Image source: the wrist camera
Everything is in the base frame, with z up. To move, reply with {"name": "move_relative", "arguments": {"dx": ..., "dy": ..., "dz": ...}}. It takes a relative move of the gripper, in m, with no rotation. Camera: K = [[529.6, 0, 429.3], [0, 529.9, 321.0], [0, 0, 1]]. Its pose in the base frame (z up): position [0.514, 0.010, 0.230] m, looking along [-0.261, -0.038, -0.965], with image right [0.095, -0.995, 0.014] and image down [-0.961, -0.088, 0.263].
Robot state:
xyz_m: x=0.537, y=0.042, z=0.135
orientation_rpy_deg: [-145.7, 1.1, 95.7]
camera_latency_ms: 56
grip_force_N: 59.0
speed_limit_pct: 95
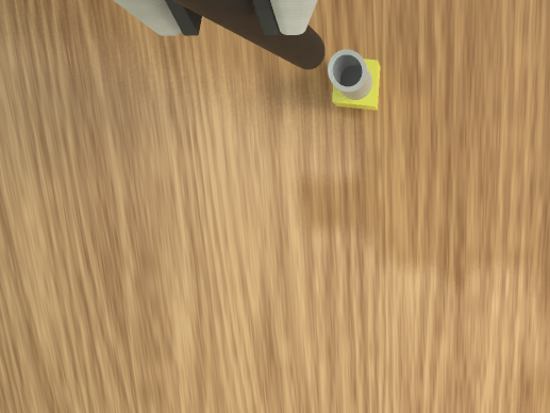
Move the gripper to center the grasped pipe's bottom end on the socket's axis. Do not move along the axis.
{"name": "move_relative", "arguments": {"dx": 0.002, "dy": -0.006, "dz": 0.000}}
